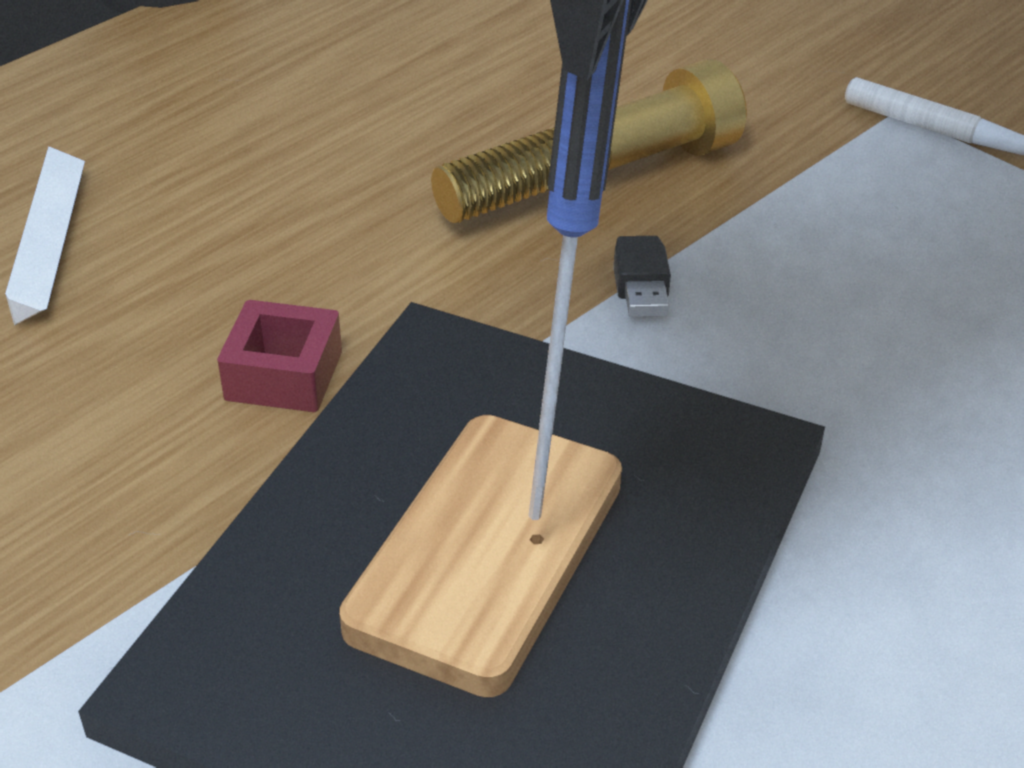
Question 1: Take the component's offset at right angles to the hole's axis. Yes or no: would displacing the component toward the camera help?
No
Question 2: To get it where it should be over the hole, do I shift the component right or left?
right
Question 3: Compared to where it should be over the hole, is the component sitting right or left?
left
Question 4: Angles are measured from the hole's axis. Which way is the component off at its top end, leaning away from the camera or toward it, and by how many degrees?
Away from the camera, 9°
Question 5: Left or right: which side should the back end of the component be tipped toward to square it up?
Left
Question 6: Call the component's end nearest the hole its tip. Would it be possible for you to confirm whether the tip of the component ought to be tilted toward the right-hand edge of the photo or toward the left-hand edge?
It ought to be tilted toward the right-hand edge.
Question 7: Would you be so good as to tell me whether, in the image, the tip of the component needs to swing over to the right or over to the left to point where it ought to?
It needs to swing 4° over to the right.
